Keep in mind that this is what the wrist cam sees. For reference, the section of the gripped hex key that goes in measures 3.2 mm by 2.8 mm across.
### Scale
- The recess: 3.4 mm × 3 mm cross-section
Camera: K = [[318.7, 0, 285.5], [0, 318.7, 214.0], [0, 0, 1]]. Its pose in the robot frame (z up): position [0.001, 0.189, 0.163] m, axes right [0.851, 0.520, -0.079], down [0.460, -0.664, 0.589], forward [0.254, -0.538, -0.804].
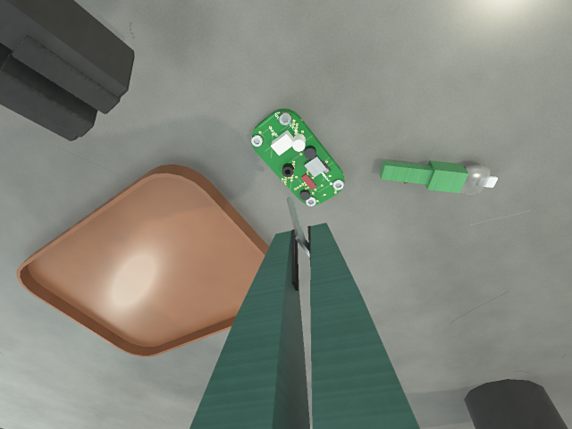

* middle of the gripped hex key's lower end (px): [289, 199]
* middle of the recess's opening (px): [287, 172]
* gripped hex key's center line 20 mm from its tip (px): [294, 214]
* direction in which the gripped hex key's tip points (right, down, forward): [-0.09, -0.39, 0.92]
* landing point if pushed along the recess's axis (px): [292, 174]
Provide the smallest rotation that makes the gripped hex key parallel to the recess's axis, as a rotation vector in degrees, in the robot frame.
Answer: [16, -1, 0]
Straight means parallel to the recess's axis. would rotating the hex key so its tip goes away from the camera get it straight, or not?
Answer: no
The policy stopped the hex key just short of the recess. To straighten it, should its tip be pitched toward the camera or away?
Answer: Its tip should be pitched toward the camera.
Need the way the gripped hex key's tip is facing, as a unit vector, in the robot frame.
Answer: [-0.02, -0.28, -0.96]
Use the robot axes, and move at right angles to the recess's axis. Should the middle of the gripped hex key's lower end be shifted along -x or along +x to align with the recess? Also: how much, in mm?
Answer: 3 mm -x
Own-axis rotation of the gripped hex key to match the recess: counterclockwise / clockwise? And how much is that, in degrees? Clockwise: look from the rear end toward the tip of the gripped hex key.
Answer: Can't tell exactly from this view: probably between 2° clockwise and 44° counterclockwise. I'd look again from closer, or from another side.
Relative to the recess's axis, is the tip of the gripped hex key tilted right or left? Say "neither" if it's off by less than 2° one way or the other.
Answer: left
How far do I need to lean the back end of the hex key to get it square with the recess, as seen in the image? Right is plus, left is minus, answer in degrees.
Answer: -8°
